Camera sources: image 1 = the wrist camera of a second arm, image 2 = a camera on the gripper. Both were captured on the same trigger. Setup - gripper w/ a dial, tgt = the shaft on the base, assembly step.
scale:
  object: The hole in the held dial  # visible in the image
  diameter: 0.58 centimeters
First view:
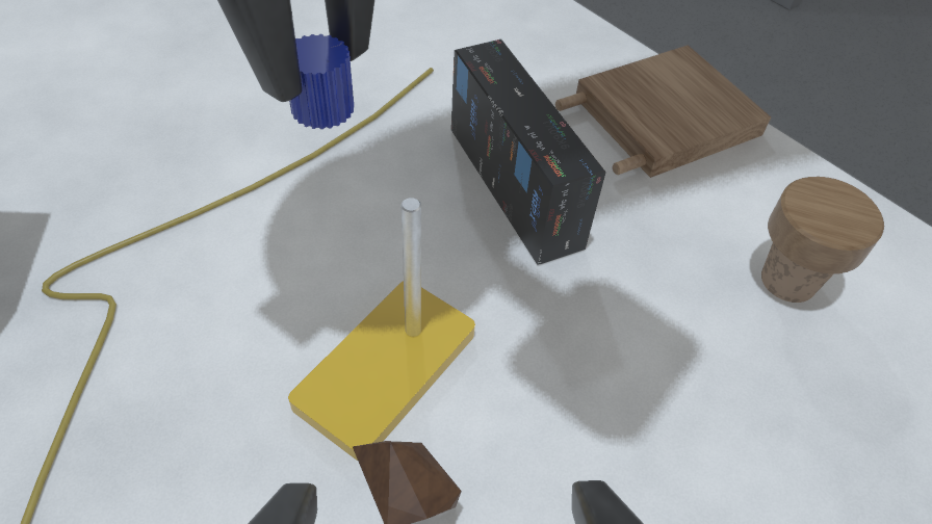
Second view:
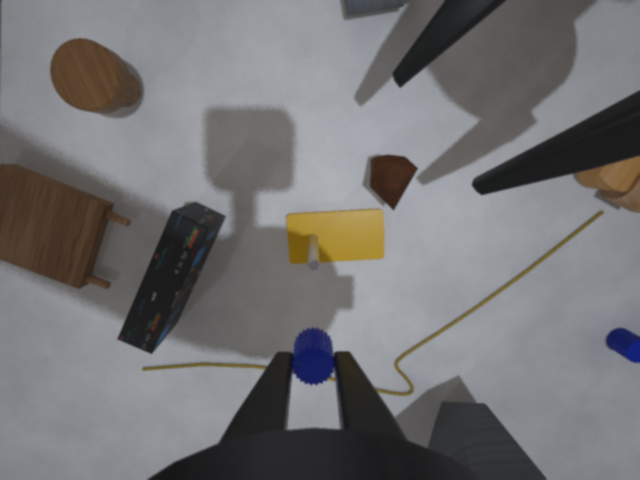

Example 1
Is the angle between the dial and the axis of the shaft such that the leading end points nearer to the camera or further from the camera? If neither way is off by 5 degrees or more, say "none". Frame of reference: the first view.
none
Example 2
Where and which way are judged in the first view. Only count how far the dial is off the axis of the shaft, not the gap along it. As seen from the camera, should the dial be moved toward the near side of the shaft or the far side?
near
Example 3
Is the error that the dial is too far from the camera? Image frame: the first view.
Yes
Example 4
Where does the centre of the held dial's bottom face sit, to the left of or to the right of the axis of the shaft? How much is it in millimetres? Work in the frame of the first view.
22 mm left
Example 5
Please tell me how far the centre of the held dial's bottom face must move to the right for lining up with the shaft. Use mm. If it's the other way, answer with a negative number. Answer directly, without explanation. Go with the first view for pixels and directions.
+22
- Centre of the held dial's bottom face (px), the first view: (322, 108)
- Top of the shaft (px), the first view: (411, 204)
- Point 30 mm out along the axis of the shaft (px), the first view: (409, 119)
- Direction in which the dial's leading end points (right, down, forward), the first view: [-0.04, 0.63, 0.78]
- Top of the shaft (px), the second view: (313, 265)
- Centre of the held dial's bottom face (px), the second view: (313, 344)
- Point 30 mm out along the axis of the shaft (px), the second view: (313, 287)
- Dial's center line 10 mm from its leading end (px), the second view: (313, 356)
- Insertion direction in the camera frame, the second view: [-0.02, -0.21, 0.98]
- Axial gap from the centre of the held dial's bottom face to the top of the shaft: 15 mm
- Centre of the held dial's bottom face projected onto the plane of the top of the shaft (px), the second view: (313, 329)
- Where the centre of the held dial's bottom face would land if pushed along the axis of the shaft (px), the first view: (328, 149)
